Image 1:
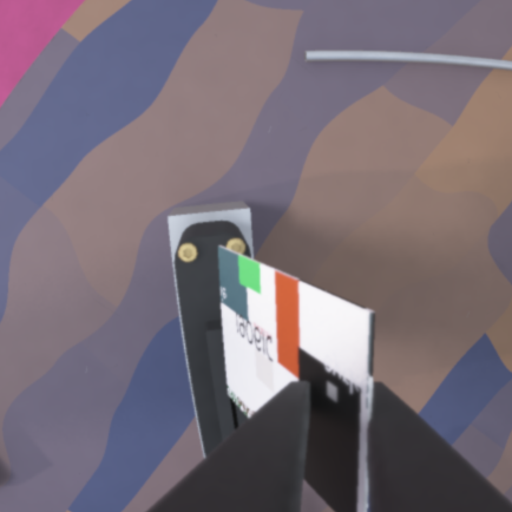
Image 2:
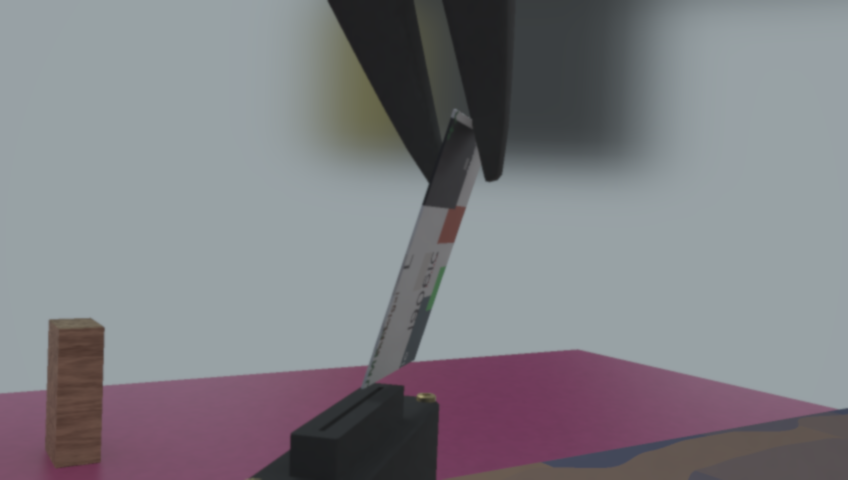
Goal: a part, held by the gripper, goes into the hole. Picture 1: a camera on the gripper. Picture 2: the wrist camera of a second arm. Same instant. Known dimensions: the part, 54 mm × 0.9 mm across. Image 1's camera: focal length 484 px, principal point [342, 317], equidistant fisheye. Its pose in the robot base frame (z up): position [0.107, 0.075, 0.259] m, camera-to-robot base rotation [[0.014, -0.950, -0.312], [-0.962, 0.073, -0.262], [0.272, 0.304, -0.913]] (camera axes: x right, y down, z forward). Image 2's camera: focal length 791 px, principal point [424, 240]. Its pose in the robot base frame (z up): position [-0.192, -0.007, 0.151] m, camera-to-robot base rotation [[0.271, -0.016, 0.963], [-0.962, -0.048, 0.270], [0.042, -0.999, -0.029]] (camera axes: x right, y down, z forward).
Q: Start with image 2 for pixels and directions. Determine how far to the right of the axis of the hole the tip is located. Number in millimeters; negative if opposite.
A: 10.3
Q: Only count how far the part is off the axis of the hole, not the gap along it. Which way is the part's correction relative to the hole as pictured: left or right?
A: Left
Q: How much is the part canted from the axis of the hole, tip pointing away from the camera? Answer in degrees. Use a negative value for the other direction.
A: 5
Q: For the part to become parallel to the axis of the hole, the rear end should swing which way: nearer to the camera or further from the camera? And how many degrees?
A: 5° further
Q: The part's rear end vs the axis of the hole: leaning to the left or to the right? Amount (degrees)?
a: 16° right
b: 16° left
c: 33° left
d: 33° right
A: a
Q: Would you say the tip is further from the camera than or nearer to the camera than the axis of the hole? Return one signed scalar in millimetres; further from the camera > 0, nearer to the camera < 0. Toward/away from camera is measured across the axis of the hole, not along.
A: 34.3
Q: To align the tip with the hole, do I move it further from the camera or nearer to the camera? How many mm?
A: 34.3 mm nearer
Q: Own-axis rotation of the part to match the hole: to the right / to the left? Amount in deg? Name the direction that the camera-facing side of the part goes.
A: 3° right
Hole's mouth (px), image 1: [234, 410]
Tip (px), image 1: [223, 323]
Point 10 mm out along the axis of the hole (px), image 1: [236, 423]
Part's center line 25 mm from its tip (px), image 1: [250, 346]
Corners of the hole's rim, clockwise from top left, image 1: [222, 345], [227, 344], [245, 467], [240, 468]
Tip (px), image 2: [390, 373]
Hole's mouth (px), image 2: [355, 406]
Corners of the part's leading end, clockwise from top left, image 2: [362, 387], [411, 360], [413, 361], [364, 388]
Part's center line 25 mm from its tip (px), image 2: [414, 301]
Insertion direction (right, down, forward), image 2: [-0.04, 1.00, 0.03]
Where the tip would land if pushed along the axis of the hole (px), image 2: [389, 382]
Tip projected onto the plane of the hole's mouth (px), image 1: [223, 320]
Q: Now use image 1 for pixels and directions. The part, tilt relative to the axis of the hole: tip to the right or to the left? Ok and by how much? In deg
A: 17° left
